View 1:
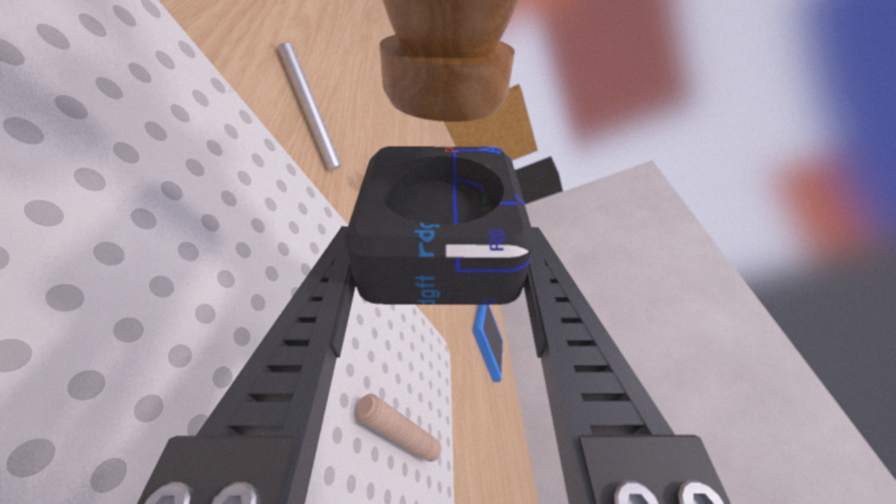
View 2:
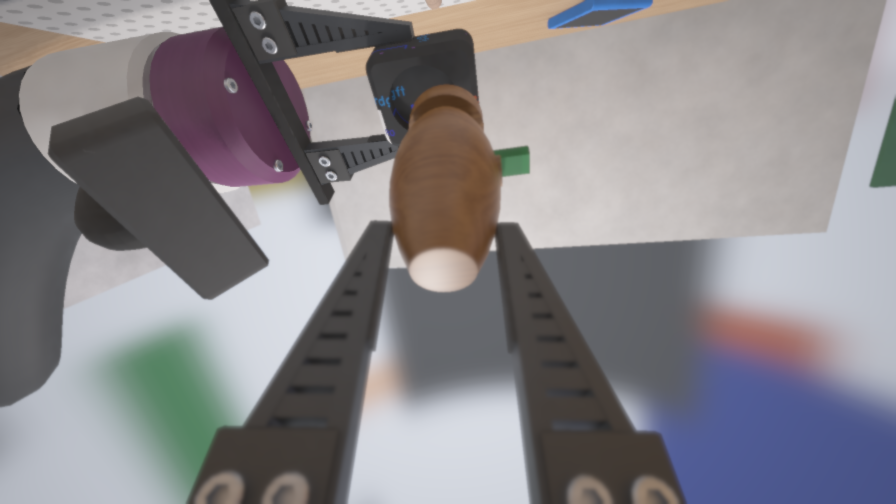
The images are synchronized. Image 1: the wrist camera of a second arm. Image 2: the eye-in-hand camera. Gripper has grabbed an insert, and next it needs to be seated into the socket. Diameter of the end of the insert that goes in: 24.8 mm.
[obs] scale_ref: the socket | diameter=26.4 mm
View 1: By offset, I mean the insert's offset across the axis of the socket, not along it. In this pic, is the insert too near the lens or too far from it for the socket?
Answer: Too far

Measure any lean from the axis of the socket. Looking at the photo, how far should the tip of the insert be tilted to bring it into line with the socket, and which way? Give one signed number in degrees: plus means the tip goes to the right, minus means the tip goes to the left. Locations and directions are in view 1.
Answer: 2°

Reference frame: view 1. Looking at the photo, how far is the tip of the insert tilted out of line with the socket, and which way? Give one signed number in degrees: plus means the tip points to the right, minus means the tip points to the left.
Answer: -2°
